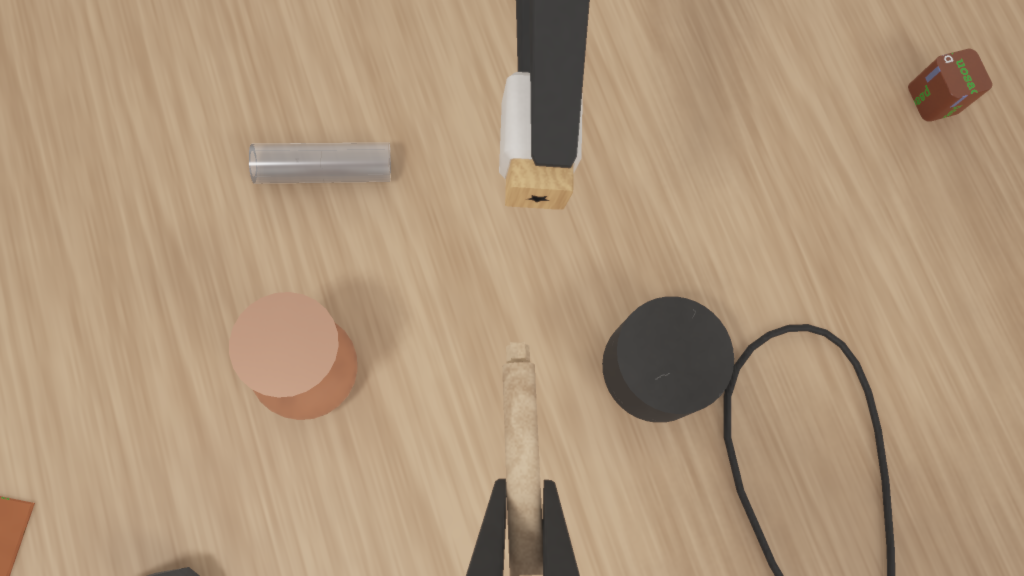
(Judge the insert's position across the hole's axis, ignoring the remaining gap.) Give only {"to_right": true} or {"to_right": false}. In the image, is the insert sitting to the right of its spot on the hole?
{"to_right": false}
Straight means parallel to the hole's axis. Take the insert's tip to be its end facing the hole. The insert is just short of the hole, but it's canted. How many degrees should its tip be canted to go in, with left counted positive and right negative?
-4°
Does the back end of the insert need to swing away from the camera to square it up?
Yes
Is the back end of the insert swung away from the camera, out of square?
No
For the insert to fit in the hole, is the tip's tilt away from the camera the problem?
Yes
